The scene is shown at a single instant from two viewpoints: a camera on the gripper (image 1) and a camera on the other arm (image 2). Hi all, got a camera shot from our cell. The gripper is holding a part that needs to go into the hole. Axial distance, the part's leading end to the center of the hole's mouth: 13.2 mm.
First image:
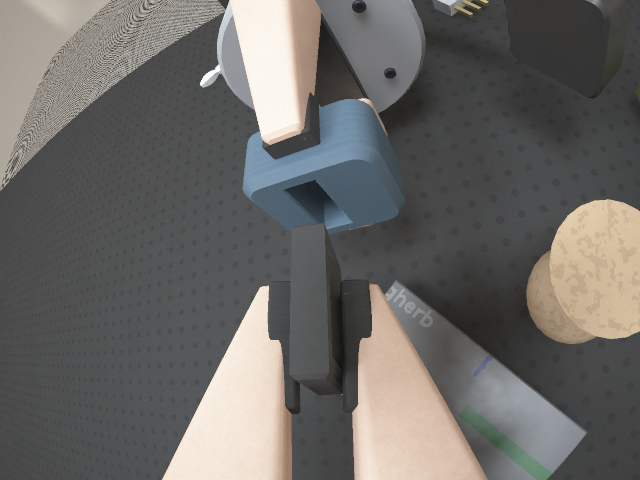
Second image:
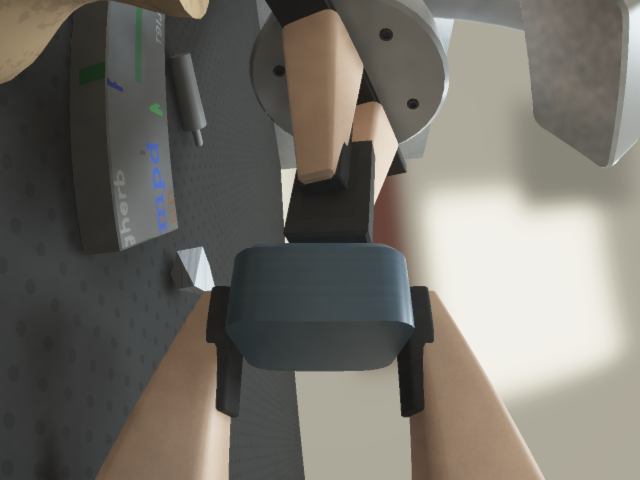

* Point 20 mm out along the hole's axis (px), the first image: [322, 275]
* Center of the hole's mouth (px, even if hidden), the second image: [320, 285]
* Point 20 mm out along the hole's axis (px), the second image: [320, 222]
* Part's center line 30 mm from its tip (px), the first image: [321, 362]
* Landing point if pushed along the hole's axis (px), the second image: [327, 285]
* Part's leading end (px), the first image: [318, 248]
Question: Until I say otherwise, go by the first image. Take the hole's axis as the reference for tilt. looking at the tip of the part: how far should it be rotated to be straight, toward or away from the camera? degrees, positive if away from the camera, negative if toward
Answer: -7.1°
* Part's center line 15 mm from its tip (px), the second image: [332, 198]
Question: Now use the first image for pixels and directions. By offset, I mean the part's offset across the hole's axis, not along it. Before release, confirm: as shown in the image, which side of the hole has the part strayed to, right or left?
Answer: Left
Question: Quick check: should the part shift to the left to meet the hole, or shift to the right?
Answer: It should shift to the right.
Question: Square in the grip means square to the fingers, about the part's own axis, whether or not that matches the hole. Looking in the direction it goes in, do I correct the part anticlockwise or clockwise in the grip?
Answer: clockwise
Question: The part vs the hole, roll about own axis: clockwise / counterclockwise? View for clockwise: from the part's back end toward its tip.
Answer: Clockwise
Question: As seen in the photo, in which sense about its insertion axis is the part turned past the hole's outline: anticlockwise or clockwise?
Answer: clockwise
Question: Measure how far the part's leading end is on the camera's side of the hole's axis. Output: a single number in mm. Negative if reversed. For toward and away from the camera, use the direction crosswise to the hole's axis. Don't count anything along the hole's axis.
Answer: 1.7
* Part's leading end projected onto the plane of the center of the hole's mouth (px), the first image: [317, 204]
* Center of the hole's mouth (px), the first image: [320, 207]
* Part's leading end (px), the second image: [327, 242]
